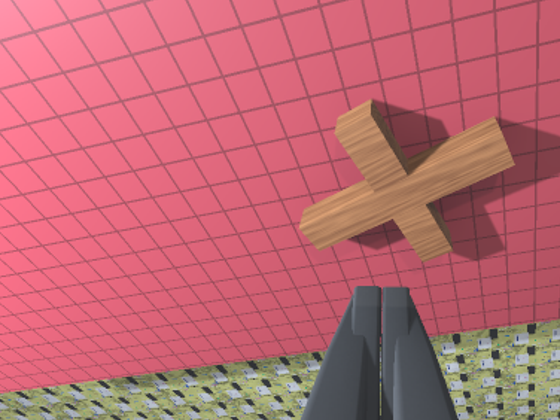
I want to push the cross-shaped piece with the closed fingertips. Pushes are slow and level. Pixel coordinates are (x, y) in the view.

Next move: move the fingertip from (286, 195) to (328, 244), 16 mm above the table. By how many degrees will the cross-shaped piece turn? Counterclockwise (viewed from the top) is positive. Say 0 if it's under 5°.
23
